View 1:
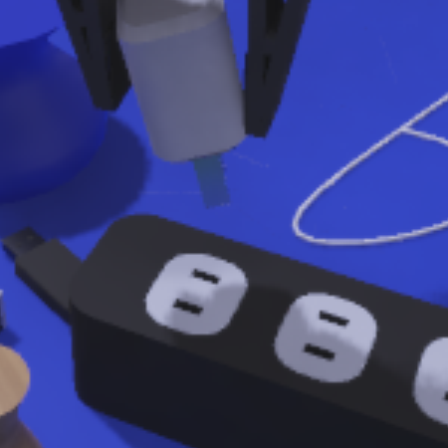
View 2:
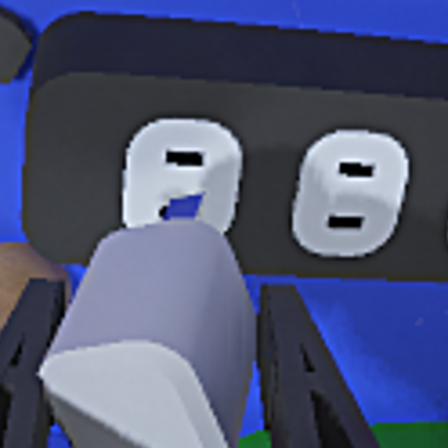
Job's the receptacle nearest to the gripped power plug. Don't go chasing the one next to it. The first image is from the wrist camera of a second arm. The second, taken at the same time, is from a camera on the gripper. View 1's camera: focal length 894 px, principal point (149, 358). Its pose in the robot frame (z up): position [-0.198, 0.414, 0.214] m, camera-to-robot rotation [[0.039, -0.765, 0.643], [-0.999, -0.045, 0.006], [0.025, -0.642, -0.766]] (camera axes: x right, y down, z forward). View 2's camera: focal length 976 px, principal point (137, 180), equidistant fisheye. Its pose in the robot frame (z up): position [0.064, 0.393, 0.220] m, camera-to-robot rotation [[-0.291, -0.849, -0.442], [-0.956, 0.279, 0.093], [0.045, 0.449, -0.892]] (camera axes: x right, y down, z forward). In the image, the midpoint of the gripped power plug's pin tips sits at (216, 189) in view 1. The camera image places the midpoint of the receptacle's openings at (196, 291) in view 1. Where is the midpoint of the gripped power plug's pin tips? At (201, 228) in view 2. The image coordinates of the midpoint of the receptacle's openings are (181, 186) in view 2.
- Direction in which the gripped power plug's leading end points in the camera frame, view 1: [0.25, 0.64, 0.72]
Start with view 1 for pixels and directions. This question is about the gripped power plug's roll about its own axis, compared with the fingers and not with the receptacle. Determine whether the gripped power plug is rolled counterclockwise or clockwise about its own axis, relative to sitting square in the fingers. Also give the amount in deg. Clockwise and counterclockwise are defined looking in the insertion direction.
22° counterclockwise
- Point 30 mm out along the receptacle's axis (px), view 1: (205, 205)
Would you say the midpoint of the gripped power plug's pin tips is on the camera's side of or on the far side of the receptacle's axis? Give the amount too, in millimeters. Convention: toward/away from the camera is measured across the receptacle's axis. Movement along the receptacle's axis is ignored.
7 mm to the far side
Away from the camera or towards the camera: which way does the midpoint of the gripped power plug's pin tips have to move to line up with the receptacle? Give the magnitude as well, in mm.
7 mm towards
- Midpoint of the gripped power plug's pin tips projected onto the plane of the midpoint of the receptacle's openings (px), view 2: (186, 155)
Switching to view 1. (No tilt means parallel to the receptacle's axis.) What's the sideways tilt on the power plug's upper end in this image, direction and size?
Left, 16°
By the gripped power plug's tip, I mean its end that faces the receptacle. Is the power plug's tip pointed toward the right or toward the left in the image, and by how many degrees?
Toward the right, 16°
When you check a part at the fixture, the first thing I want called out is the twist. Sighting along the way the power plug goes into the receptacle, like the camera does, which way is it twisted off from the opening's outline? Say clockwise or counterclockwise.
counterclockwise
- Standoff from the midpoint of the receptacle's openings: 30 mm
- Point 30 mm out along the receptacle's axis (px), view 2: (195, 262)
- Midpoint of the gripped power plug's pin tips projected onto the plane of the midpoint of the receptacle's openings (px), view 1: (207, 275)
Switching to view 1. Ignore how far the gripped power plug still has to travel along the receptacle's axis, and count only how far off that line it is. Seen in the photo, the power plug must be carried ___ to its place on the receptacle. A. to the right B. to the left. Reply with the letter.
B
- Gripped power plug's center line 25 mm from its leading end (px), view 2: (173, 314)
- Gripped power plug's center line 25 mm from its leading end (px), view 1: (194, 103)
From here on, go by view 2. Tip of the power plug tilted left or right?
Right
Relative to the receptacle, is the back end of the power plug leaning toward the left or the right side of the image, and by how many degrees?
Toward the left side, 16 degrees
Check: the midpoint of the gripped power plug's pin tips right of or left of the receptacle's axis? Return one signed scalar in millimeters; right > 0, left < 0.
2
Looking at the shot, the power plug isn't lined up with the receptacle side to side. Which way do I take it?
Left
